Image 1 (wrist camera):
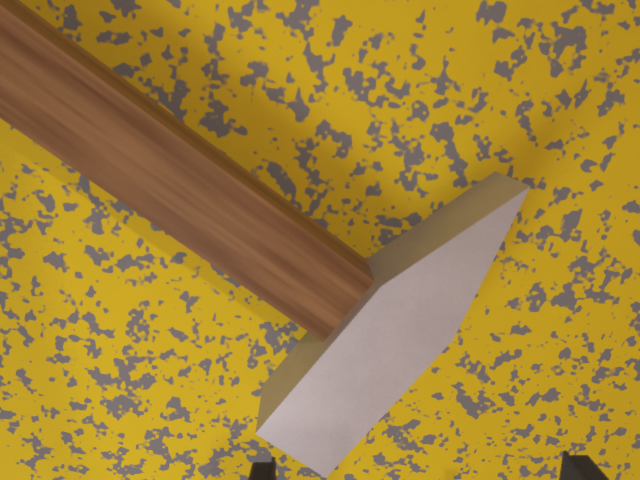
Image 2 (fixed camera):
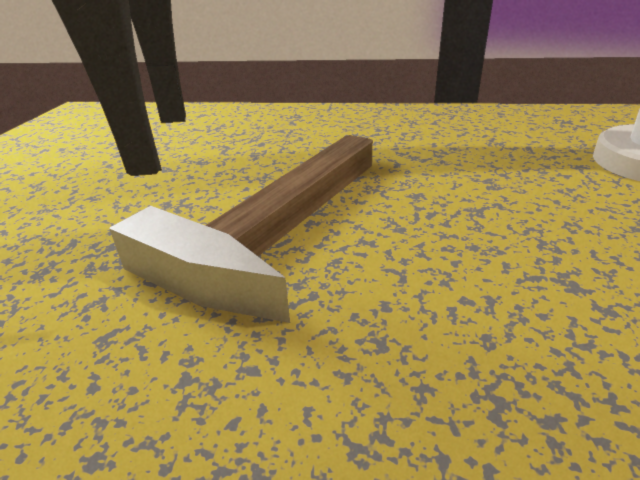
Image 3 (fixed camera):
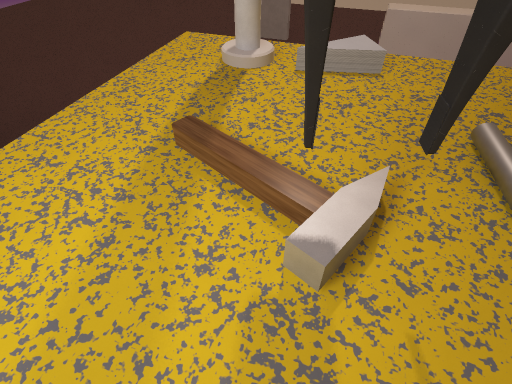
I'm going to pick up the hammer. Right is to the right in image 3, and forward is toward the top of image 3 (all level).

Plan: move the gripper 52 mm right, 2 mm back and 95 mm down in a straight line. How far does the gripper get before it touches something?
About 67 mm
